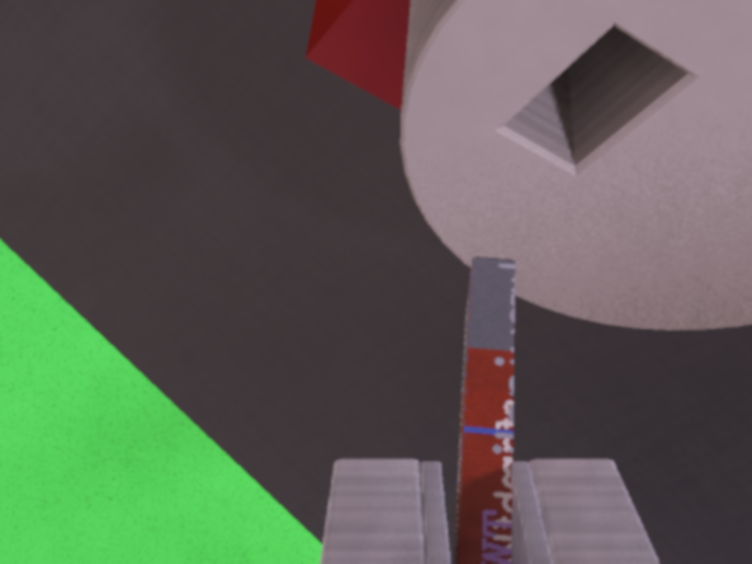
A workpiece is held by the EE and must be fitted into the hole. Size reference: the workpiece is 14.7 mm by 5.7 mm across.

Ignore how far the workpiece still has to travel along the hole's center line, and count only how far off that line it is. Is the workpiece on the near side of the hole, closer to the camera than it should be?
No
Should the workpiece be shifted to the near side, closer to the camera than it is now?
Yes
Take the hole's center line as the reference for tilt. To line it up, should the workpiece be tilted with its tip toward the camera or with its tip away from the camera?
Tilt it 2° with its tip away from the camera.
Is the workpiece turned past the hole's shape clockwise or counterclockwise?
counterclockwise
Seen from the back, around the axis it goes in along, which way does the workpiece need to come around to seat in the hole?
Clockwise
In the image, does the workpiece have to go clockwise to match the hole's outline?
Yes.
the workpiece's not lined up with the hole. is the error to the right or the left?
to the left
